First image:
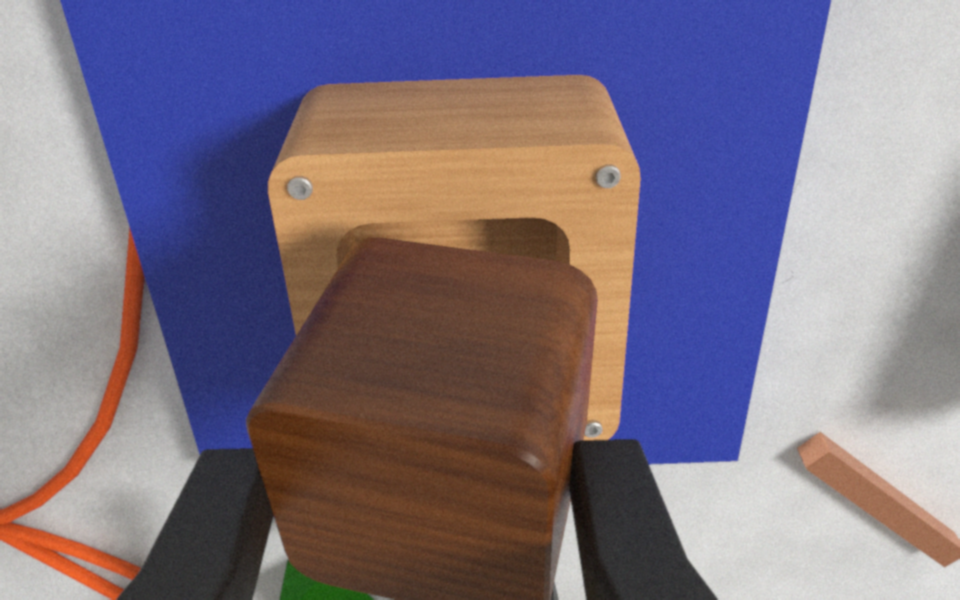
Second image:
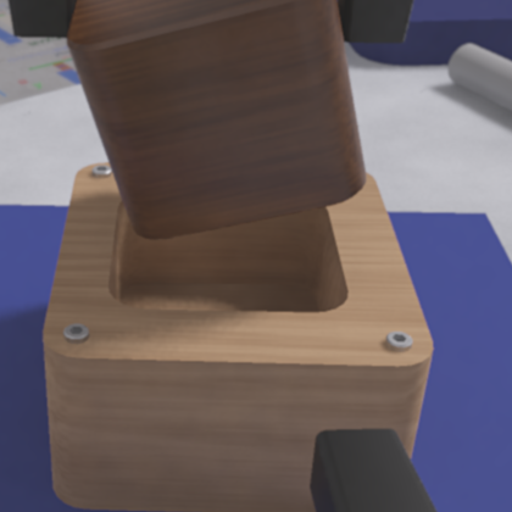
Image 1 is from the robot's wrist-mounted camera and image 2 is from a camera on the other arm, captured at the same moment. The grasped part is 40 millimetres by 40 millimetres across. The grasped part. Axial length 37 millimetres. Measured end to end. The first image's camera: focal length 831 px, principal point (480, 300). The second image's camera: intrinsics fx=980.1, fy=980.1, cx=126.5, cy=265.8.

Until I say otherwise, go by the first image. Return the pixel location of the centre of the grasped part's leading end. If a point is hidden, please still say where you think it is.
(472, 343)

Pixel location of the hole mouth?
(456, 317)

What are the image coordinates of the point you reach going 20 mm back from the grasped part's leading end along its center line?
(437, 434)

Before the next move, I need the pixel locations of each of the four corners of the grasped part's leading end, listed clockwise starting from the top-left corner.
(348, 233), (596, 267), (581, 440), (374, 403)

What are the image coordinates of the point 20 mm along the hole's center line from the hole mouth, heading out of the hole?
(456, 388)

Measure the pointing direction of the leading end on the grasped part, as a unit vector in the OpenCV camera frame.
[0.25, -0.63, 0.74]

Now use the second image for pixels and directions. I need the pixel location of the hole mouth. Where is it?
(224, 246)

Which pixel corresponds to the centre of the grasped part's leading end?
(243, 159)

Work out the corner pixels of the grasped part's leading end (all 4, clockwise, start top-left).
(143, 128), (339, 83), (367, 198), (134, 245)

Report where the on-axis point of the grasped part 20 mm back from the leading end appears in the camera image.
(218, 60)

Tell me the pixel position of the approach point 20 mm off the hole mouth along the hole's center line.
(230, 146)

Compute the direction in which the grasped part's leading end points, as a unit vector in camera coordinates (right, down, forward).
[0.28, 0.76, 0.58]

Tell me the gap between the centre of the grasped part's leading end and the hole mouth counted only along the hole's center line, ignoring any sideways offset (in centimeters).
1.5 cm

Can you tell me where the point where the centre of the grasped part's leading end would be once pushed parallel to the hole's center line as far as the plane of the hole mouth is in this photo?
(238, 231)

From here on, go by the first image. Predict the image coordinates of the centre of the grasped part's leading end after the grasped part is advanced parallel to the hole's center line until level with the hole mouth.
(471, 293)

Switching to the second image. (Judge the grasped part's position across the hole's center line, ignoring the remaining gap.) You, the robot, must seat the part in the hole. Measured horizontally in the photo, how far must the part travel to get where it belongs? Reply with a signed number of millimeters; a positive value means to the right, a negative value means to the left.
-2 mm

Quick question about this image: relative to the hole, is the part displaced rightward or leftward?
It's displaced rightward.

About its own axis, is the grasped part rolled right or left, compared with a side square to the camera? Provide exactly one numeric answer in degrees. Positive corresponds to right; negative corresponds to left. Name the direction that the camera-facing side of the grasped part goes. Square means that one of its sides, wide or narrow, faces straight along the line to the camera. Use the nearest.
-5.4

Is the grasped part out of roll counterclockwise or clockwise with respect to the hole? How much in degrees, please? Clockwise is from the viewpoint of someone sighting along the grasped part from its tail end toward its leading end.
clockwise, 1.0 degrees

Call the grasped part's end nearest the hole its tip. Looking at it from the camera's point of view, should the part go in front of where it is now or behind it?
front

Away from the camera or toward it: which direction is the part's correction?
Toward the camera.

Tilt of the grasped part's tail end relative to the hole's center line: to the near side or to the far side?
near side

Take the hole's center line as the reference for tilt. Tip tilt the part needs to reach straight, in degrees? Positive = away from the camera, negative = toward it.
-6.8°

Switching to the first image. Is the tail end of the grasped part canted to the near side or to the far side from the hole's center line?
far side

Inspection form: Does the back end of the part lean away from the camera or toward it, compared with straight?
The back end leans 6.2° away from the camera.
